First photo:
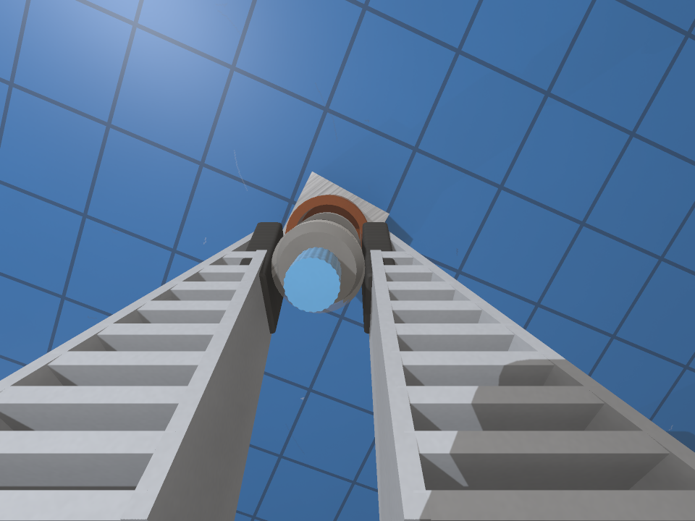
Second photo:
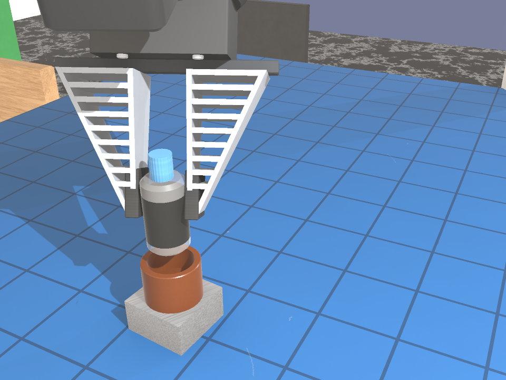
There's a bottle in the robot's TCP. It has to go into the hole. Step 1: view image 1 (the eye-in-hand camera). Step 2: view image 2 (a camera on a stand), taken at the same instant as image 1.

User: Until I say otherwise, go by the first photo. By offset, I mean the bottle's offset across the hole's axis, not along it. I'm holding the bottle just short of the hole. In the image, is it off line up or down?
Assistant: down
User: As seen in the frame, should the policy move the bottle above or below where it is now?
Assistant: Above
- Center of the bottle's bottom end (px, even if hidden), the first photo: [327, 244]
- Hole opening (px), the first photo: [327, 238]
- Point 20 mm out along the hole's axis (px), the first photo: [324, 247]
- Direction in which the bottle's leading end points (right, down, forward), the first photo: [0.00, -0.20, 0.98]
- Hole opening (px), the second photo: [170, 259]
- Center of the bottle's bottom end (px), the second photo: [169, 245]
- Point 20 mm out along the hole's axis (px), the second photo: [167, 225]
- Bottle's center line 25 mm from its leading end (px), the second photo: [164, 202]
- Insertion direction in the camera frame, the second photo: [0.01, 0.88, 0.48]
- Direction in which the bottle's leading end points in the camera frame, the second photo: [0.01, 0.88, 0.48]
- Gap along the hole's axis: 7.7 mm
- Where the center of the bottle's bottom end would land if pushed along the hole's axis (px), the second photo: [170, 258]
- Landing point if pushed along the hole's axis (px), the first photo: [328, 241]
